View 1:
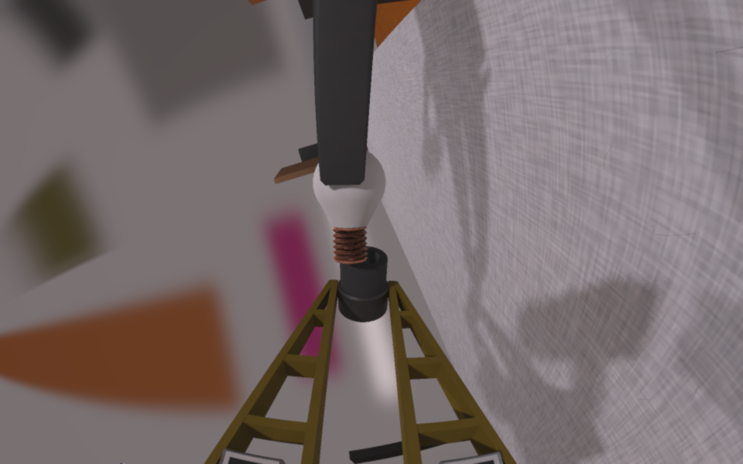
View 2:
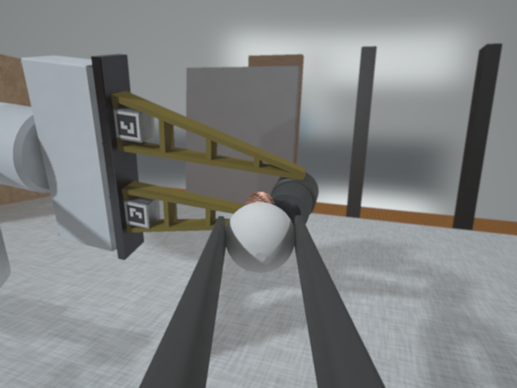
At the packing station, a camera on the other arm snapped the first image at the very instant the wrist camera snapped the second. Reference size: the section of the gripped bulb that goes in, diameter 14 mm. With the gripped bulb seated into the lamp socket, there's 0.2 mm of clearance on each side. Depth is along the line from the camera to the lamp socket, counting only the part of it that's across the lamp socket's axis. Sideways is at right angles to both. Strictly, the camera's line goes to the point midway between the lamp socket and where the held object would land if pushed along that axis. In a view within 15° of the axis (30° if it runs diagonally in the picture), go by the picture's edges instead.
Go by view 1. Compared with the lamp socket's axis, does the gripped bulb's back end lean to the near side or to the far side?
Far side
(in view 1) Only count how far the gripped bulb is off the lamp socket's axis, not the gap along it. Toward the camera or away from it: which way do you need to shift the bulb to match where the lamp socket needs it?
Away
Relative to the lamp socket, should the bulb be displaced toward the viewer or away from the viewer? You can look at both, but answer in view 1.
Away from the viewer
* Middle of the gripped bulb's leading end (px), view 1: [350, 259]
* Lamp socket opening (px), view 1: [363, 256]
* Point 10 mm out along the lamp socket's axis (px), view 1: [364, 236]
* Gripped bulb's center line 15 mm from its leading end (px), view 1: [349, 223]
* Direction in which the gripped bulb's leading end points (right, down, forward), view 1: [0.00, 0.99, 0.15]
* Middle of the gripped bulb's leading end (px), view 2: [259, 203]
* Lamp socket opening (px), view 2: [286, 213]
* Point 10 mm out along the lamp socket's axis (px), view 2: [282, 222]
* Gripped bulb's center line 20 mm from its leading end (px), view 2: [259, 224]
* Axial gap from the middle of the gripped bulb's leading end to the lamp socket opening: 6 mm
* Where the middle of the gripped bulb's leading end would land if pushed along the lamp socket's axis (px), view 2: [262, 199]
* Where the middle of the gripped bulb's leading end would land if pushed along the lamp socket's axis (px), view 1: [350, 271]
